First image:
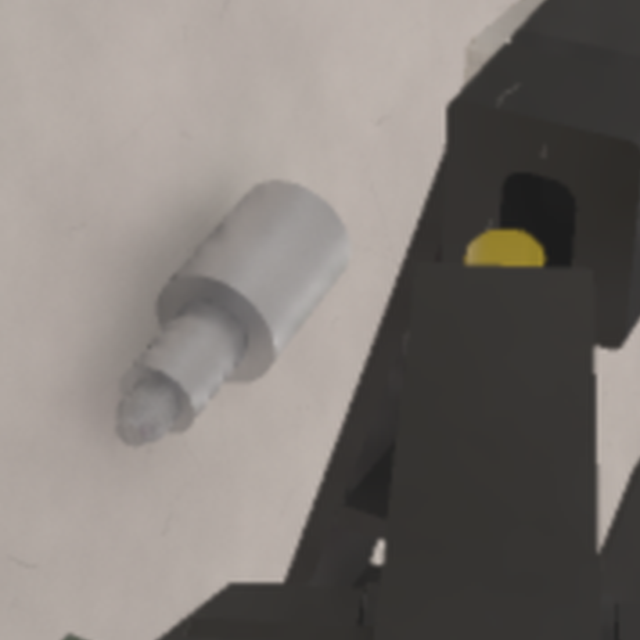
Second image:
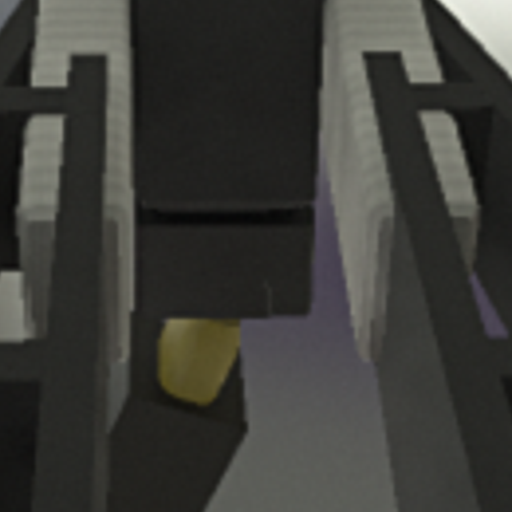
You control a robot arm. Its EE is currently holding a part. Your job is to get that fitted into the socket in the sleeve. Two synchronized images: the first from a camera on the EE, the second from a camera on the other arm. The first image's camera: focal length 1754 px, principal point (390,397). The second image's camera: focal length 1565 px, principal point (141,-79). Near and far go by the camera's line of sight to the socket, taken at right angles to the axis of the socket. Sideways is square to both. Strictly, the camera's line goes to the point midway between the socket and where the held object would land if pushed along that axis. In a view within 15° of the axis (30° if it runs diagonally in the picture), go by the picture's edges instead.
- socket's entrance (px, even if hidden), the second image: (218,251)
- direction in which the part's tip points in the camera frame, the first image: [0.08, -0.64, 0.76]
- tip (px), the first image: (504,267)

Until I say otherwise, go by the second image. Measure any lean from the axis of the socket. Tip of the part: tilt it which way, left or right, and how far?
22° to the left

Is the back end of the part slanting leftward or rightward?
It slants leftward.

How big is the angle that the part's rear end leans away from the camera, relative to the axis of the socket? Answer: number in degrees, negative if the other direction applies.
-2

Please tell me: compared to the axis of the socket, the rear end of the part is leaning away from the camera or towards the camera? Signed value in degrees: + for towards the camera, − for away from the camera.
2
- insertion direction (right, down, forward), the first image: [0.44, -0.57, 0.69]

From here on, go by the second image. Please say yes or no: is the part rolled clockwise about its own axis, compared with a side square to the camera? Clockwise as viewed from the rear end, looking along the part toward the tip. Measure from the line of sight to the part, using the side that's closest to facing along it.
yes
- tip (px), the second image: (219,302)
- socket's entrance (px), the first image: (536,228)
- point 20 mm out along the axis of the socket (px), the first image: (388,422)
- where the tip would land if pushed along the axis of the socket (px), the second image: (220,251)
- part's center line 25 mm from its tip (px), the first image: (490,577)
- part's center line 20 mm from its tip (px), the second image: (123,493)
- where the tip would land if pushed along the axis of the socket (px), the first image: (534,227)
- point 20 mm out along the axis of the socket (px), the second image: (215,460)
